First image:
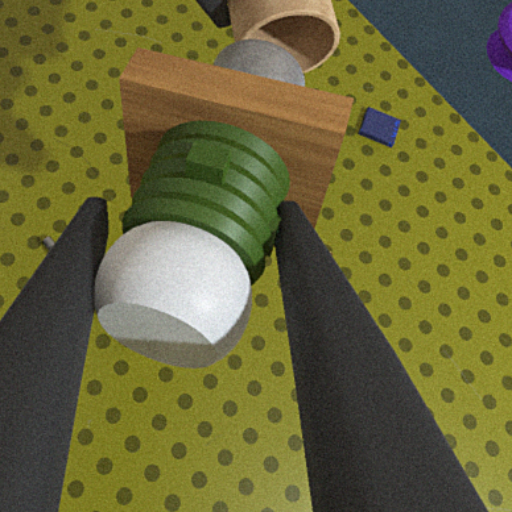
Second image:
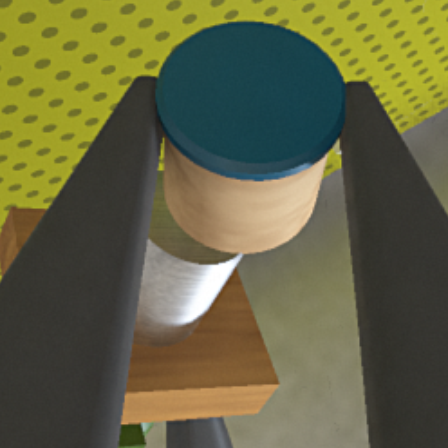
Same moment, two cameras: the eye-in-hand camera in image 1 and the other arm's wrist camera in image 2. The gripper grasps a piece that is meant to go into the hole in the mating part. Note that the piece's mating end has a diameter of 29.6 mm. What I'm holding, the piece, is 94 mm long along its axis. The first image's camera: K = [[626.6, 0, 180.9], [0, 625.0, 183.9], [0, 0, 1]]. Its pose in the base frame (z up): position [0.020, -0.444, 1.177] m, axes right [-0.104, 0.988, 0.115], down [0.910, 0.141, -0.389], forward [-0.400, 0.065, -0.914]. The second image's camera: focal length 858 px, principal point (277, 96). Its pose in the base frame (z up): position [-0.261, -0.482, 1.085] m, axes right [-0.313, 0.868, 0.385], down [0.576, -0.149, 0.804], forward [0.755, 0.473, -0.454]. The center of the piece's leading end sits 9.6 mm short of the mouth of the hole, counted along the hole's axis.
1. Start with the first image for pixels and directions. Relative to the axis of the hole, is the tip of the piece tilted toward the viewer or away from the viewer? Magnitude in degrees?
Away, 16 degrees
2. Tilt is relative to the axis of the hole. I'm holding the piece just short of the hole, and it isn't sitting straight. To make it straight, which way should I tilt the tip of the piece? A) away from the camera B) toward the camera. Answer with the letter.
B
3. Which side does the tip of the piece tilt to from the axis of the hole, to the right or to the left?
Right
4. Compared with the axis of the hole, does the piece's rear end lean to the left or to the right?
Left
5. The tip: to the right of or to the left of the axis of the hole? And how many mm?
Left, 10.8 mm
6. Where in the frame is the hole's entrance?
(288, 47)
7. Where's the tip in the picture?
(259, 75)
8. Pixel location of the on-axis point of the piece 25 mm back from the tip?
(237, 130)
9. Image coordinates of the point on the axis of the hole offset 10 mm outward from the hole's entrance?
(293, 72)
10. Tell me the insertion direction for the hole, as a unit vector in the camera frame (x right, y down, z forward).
[-0.10, -0.88, 0.47]
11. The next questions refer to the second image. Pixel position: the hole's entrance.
(240, 185)
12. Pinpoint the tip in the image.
(189, 215)
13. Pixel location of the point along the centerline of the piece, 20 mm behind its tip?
(156, 272)
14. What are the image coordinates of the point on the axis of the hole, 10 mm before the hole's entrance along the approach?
(237, 208)
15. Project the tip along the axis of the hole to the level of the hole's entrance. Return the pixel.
(190, 192)
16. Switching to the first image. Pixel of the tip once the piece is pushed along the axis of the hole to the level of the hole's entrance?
(254, 51)
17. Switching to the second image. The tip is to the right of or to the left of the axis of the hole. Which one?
Left
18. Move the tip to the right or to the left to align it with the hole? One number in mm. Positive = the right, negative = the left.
10.6
